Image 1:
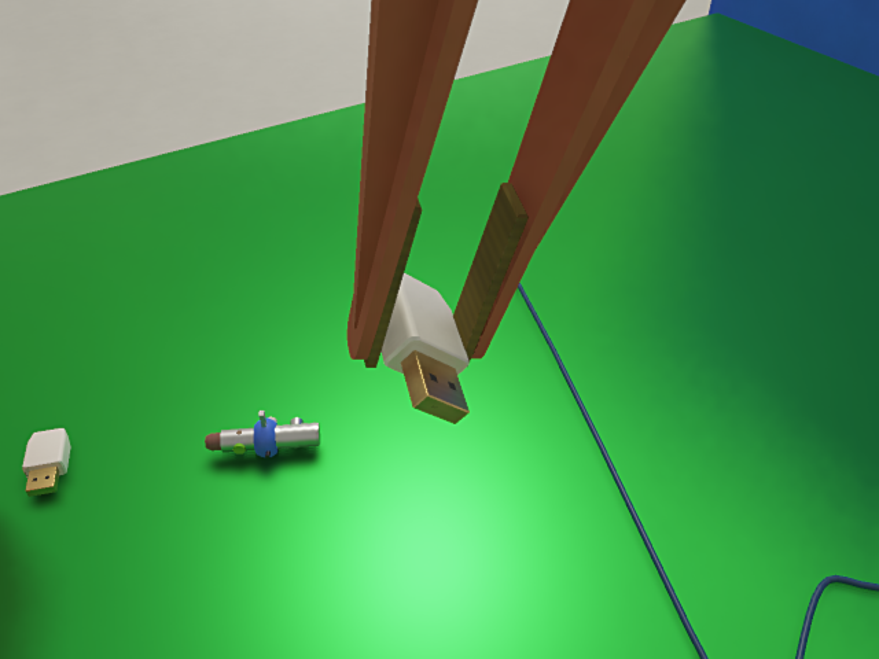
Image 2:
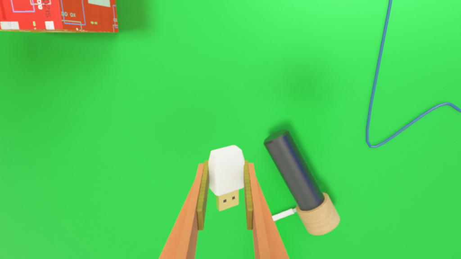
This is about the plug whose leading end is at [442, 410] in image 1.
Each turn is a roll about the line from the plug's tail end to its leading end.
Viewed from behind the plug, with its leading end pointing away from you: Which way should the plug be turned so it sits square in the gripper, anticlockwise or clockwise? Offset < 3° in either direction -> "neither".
clockwise

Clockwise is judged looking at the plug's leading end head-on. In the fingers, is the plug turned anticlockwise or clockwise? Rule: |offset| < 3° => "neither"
clockwise

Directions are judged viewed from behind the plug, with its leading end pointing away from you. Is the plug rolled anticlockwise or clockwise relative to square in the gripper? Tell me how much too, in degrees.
anticlockwise, 29°
